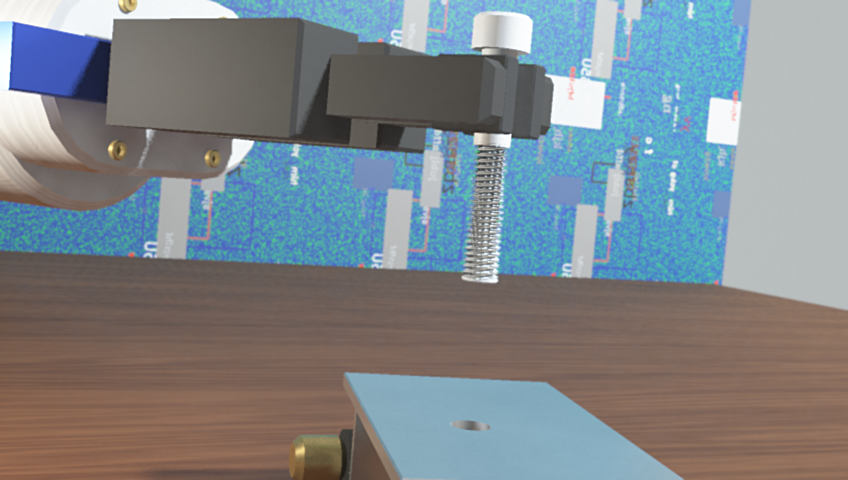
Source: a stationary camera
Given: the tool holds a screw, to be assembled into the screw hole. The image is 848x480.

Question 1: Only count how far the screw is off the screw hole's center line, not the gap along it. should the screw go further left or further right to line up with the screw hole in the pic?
further right
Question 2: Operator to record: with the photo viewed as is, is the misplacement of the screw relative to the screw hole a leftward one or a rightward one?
Leftward
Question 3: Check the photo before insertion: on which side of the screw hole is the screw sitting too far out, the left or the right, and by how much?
The left, 0.9 mm
